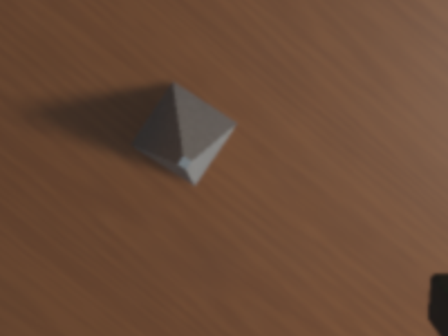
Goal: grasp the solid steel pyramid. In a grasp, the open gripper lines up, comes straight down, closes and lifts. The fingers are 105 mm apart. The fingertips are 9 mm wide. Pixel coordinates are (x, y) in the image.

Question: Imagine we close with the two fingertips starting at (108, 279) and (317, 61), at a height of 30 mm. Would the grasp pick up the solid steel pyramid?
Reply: No.
